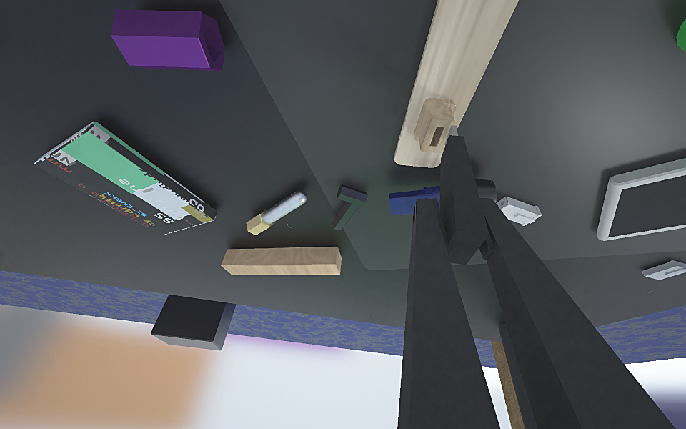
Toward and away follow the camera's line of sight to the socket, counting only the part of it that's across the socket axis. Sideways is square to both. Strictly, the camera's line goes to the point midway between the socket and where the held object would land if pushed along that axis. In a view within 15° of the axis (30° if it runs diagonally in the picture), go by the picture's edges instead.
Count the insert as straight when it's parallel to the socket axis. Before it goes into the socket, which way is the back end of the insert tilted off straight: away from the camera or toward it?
The back end is tilted 3° toward the camera.
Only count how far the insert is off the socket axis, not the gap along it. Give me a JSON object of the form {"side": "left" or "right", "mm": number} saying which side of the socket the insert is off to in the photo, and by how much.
{"side": "right", "mm": 5.5}
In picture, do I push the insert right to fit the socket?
No
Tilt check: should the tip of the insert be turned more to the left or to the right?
left
